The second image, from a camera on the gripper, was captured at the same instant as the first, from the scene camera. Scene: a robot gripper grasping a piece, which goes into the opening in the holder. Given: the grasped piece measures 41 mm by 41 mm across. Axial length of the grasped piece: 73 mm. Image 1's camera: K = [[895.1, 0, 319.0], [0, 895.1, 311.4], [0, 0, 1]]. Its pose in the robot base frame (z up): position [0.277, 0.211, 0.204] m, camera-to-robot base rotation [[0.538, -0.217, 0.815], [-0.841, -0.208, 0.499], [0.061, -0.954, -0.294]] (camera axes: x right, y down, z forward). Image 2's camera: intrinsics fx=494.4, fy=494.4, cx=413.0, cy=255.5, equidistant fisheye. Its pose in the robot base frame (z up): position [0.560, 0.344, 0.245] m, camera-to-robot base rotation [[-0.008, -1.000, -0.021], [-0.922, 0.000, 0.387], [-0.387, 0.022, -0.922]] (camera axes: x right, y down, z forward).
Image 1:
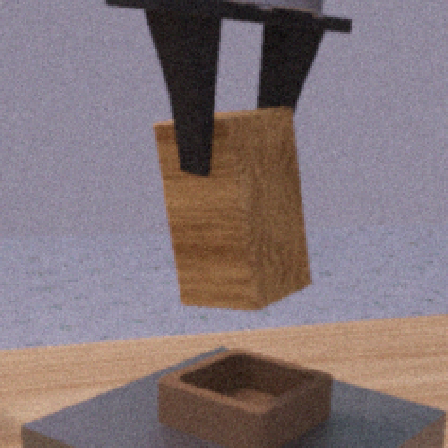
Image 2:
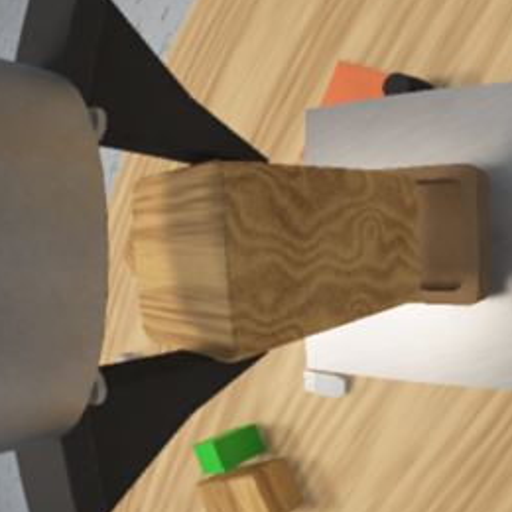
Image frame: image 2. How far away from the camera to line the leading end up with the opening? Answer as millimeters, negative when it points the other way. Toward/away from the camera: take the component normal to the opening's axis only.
-0.4
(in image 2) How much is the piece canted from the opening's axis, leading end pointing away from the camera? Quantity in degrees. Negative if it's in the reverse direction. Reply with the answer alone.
-8.4
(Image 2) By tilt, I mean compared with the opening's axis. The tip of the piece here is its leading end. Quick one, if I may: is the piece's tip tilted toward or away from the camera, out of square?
Toward
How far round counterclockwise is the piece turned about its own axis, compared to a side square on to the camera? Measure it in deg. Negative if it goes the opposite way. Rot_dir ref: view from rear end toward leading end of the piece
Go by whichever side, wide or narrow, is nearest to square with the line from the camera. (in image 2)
-4.8
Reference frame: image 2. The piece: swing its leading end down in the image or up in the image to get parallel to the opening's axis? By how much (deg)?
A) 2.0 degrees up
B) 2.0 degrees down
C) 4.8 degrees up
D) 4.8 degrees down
D
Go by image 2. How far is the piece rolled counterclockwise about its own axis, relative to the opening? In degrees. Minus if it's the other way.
0.0
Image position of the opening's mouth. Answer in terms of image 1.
(247, 377)
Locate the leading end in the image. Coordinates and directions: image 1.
(247, 294)
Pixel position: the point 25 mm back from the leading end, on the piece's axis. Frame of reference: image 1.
(239, 234)
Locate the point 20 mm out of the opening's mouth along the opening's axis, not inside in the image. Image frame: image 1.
(248, 332)
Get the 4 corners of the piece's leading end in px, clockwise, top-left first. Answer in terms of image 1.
(179, 305), (238, 279), (313, 283), (257, 311)
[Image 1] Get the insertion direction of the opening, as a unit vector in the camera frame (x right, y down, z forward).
[-0.06, 0.95, 0.29]
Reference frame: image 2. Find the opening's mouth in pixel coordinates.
(410, 235)
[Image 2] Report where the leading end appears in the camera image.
(366, 238)
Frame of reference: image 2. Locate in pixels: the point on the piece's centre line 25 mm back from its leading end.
(314, 244)
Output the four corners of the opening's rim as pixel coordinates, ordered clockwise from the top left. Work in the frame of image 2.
(362, 183), (463, 177), (464, 291), (362, 288)
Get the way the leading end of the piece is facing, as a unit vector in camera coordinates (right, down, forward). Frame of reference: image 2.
[0.52, -0.10, 0.85]
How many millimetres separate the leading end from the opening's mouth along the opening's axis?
36.8 mm
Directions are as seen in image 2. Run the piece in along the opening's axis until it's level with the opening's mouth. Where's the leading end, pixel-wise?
(409, 239)
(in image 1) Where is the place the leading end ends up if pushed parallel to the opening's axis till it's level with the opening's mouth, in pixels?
(244, 378)
